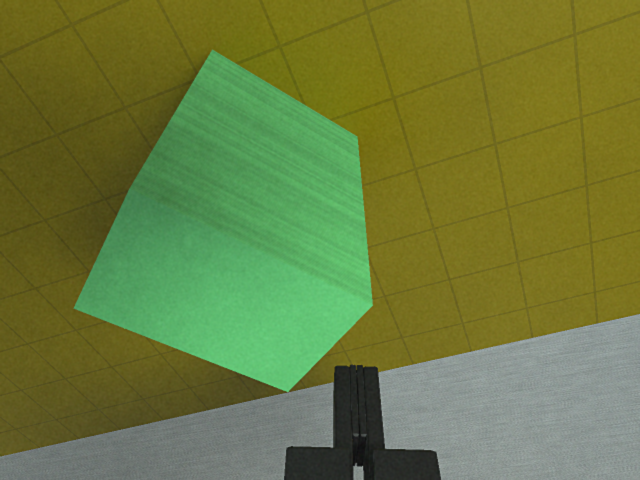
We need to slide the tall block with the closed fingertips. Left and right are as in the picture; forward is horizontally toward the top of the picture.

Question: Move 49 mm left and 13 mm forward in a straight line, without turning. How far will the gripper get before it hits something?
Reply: All the way
